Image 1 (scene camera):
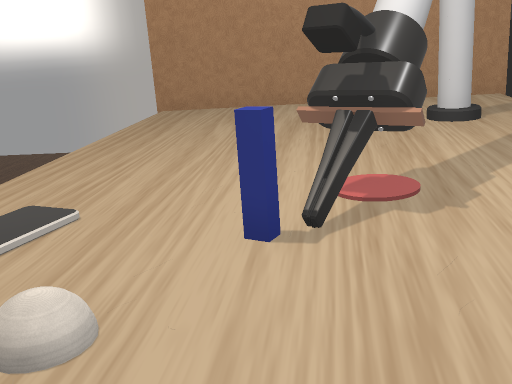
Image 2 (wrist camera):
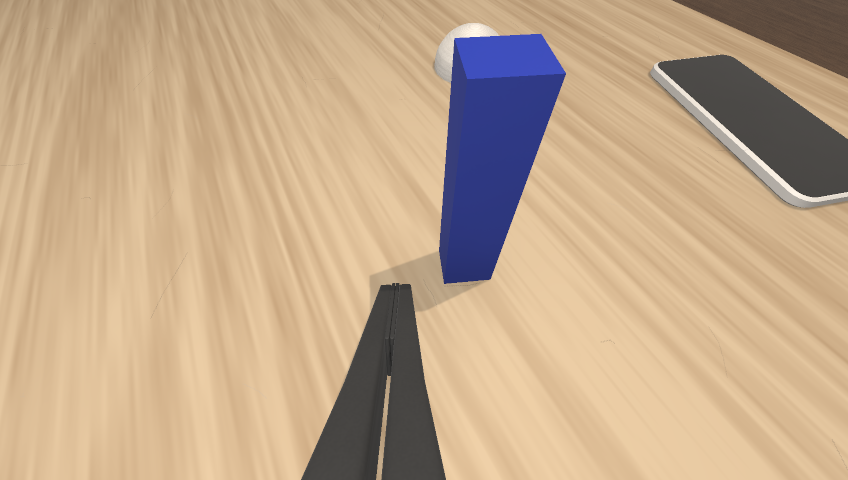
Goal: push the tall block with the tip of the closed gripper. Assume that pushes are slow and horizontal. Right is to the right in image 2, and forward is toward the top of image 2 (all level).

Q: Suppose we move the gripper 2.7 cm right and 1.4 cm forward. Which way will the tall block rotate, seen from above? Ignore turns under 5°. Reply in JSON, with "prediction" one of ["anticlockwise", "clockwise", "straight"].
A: {"prediction": "anticlockwise"}
